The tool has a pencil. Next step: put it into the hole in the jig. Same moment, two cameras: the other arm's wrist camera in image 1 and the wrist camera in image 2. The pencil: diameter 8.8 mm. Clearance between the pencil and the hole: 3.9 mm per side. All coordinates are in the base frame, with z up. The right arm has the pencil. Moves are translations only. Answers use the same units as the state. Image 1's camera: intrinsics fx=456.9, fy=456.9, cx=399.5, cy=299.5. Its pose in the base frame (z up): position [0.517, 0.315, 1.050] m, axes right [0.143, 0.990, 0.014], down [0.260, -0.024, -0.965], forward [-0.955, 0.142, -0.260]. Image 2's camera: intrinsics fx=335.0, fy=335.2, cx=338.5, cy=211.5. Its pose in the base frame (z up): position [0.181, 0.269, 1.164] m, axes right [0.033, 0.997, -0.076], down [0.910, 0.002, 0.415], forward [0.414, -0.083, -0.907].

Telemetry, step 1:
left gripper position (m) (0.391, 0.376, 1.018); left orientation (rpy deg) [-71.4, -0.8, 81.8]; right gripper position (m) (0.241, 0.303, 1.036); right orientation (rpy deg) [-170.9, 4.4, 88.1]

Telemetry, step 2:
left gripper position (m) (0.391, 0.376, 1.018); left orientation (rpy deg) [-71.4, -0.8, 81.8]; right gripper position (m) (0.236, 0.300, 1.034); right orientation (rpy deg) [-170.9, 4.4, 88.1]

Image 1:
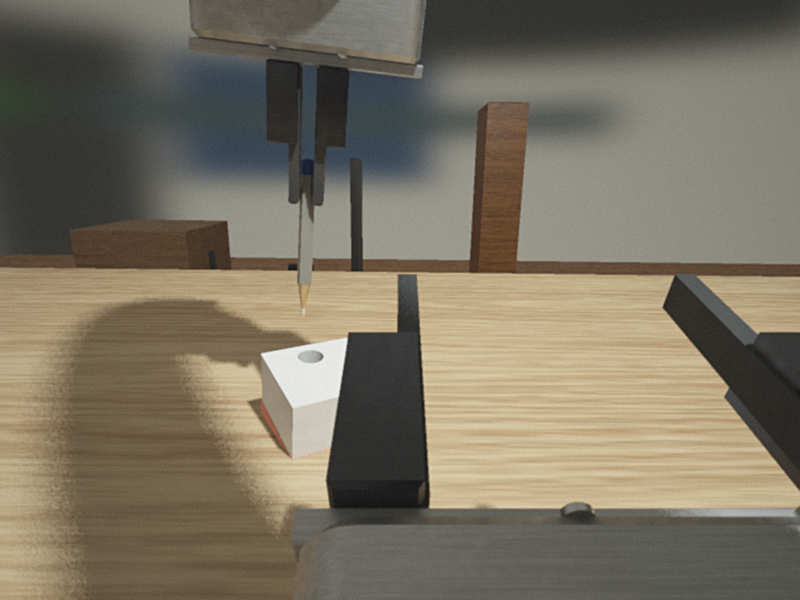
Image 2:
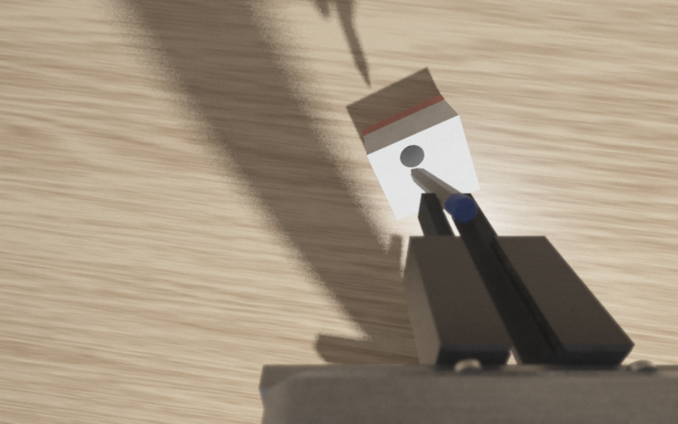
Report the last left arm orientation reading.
[-71.4, -0.8, 81.8]
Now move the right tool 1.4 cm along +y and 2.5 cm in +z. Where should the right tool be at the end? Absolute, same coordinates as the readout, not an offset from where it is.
(0.236, 0.314, 1.059)
